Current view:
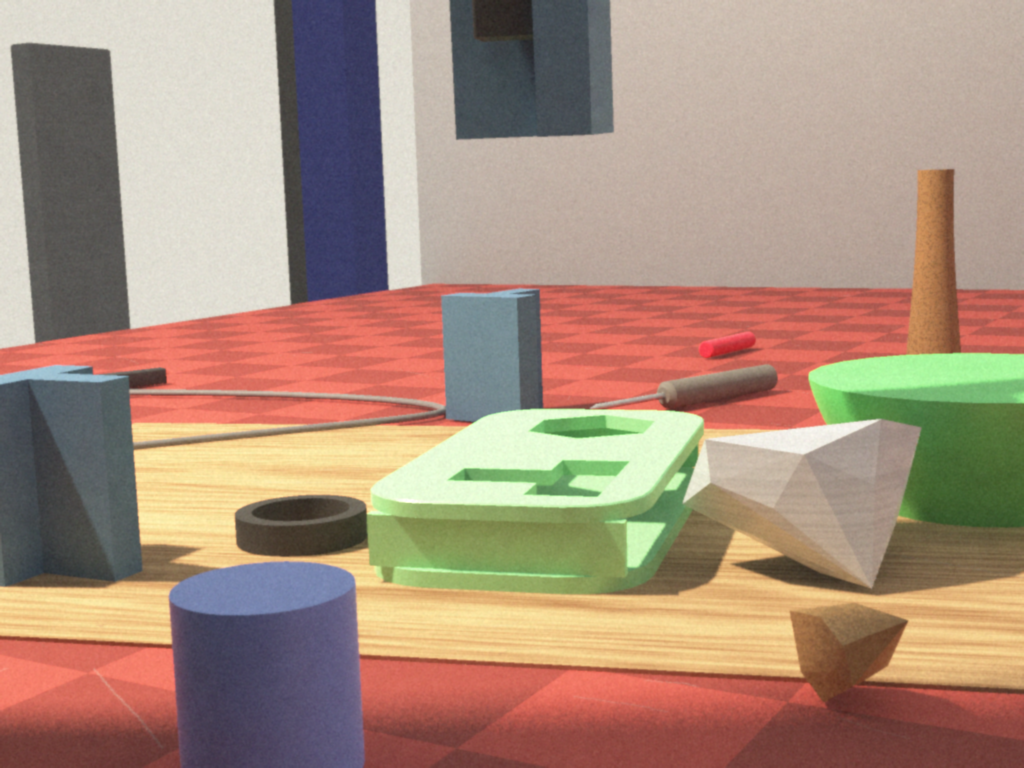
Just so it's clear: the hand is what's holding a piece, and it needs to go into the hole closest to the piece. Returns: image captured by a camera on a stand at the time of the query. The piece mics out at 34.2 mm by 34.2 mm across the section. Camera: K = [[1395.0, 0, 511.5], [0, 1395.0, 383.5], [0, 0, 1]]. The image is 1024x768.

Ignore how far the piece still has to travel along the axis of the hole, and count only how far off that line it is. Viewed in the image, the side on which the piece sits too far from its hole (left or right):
Right
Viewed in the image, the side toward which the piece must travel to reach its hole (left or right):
Left
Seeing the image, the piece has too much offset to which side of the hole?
The right
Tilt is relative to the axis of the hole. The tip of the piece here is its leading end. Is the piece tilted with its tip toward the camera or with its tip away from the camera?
It's tilted 2° with its tip away from the camera.
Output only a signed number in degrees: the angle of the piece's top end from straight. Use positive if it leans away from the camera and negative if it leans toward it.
-2
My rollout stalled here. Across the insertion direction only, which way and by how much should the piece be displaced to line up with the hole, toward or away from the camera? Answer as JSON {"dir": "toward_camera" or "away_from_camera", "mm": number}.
{"dir": "toward_camera", "mm": 9.7}
